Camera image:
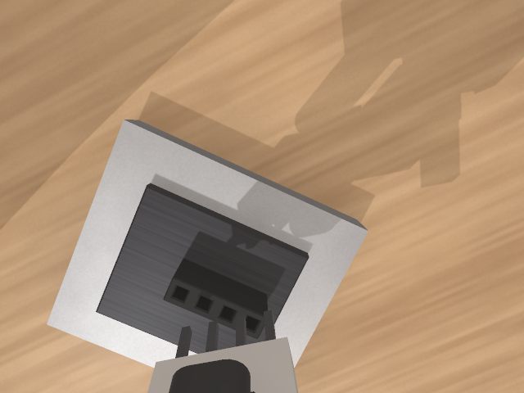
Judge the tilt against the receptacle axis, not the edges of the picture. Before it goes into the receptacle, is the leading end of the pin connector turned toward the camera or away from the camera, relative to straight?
toward
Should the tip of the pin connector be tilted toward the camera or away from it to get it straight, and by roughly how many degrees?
Away from the camera, 9°
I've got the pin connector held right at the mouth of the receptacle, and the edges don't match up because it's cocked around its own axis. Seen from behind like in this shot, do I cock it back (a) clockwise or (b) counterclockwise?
a
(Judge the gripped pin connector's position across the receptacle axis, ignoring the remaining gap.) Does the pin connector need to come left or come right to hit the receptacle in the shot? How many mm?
Left, 4.1 mm
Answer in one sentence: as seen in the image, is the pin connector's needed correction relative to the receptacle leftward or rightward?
Its needed correction is leftward.
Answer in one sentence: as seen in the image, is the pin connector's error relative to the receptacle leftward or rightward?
Its error is rightward.
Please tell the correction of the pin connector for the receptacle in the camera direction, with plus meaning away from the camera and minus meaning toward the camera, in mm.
+1.4 mm
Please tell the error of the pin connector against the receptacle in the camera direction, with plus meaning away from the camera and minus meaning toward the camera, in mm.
-1.4 mm
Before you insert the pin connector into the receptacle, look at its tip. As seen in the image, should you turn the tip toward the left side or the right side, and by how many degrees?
The right side, 4 degrees
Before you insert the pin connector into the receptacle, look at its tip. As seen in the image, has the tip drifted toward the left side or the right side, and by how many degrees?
The left side, 4 degrees
